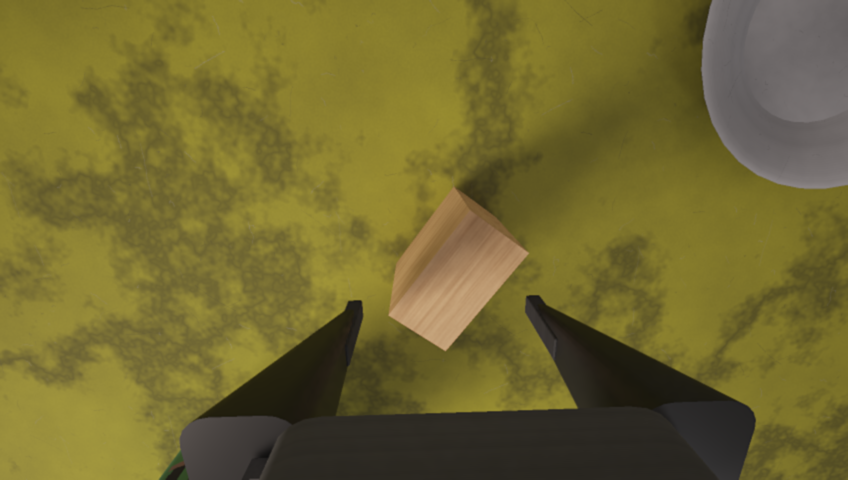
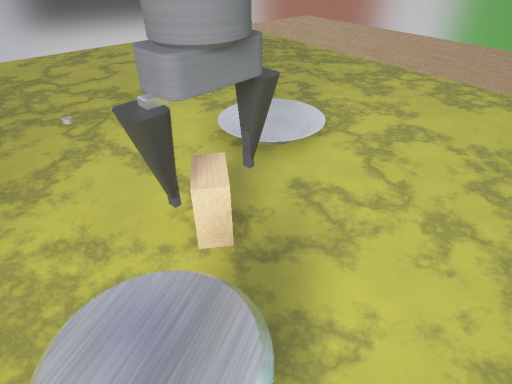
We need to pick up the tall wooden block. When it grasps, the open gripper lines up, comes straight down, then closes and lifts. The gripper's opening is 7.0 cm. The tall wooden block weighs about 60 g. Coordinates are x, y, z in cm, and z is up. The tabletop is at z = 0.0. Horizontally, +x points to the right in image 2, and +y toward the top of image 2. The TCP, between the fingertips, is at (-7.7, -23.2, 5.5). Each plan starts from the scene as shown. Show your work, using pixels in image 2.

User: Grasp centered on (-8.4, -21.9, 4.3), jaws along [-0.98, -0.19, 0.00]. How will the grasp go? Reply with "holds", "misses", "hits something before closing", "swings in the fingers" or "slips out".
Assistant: Open fingertips: (167, 191) and (249, 181)
Their height above the table: 4.3 cm
Way in: clear.
The fingers overlap it by 1.8 cm from their tips.
Width at the pads: 2.9 cm
Once gripped, the pads press on it head-on.
Weight: about 60 g
Center of mass: (212, 199), 0.2 cm horizontally from the middle of where it's gripped
The pads can hold that.
Answer: holds

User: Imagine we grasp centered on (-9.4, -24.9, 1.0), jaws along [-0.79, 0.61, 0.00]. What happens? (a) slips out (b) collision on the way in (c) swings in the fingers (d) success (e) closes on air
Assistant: Open fingertips: (168, 223) and (228, 258)
Their height above the table: 1.0 cm
Way in: clear.
The fingers overlap it by 5.1 cm from their tips.
They meet a corner or a slope.
That's too steep for friction to hold.
Answer: a
